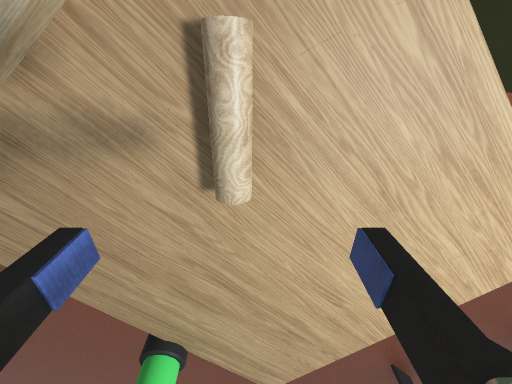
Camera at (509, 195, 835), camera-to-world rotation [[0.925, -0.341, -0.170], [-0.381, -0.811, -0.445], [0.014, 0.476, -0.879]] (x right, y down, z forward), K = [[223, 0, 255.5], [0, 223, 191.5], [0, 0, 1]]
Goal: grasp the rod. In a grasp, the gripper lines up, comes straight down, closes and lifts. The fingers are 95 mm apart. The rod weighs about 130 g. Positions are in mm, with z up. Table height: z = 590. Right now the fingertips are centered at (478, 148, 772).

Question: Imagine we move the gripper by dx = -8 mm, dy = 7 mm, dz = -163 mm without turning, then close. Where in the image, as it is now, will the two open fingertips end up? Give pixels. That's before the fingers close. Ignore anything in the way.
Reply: (185, 129) and (279, 130)

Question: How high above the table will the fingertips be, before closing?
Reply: 18 mm

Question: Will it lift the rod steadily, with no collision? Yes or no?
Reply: Yes
